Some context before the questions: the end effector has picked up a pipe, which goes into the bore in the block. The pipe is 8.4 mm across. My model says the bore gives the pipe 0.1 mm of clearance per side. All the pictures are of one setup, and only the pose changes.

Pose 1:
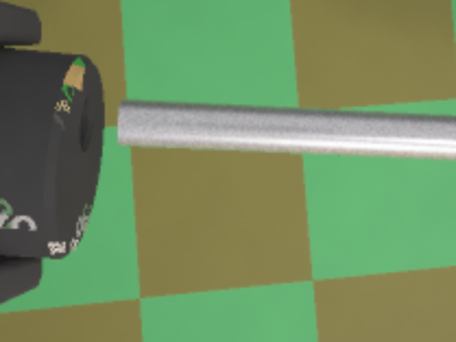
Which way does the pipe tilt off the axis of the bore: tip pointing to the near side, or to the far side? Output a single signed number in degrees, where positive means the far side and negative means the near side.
0
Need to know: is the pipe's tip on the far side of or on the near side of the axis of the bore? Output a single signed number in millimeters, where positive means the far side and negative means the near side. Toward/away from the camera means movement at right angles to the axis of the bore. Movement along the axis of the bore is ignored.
2.2

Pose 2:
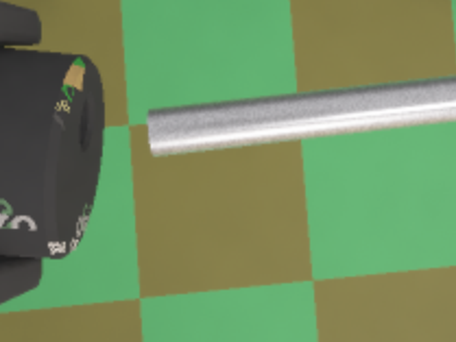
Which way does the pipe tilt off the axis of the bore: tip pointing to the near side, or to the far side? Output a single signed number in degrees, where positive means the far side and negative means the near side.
-1
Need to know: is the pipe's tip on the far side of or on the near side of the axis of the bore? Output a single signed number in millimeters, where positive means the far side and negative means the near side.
-2.3

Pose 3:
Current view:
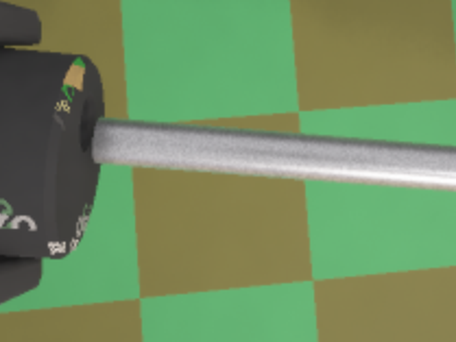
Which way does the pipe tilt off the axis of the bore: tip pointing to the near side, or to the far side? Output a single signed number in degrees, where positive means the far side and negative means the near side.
3
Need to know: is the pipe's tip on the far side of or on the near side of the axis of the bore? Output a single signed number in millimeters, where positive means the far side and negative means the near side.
3.4

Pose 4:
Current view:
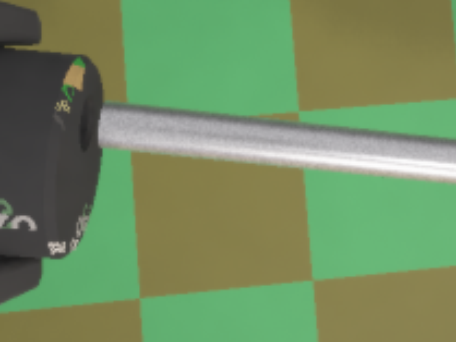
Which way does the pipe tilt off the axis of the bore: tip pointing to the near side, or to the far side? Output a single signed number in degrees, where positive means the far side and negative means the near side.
-1
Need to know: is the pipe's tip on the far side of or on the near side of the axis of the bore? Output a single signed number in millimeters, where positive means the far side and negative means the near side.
0.0

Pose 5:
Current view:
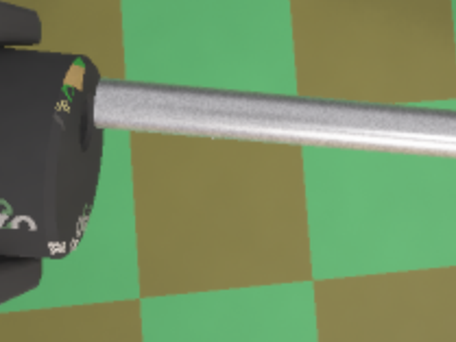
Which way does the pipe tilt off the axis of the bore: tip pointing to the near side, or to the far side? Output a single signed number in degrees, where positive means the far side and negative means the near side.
-1
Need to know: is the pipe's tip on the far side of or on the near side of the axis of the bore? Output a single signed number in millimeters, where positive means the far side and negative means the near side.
-8.2

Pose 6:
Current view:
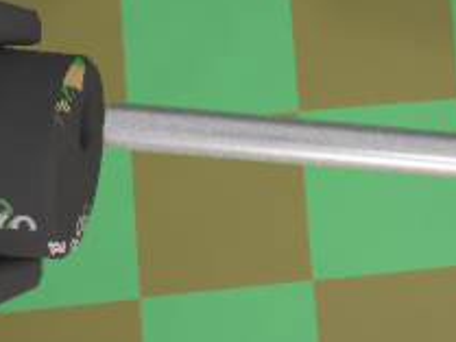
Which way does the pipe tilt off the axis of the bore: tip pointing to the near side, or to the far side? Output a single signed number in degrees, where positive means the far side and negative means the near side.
0
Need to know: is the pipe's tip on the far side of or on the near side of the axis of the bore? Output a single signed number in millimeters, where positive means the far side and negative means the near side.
0.0

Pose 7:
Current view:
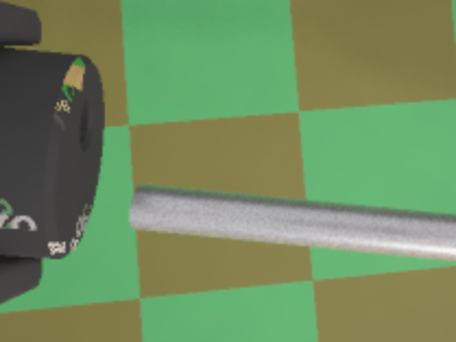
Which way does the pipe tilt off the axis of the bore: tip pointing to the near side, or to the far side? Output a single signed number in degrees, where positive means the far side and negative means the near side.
9
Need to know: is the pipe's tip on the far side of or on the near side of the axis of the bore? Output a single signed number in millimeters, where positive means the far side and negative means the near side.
8.8

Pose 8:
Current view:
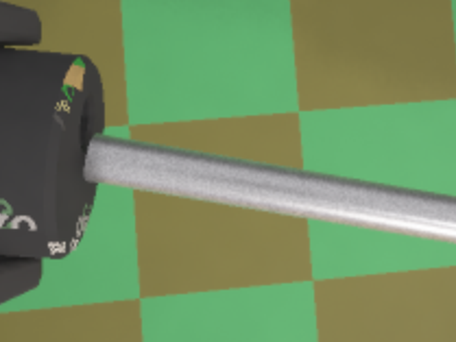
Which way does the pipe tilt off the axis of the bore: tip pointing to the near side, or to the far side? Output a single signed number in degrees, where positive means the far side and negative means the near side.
1
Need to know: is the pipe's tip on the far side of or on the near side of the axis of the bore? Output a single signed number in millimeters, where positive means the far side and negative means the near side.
-0.2
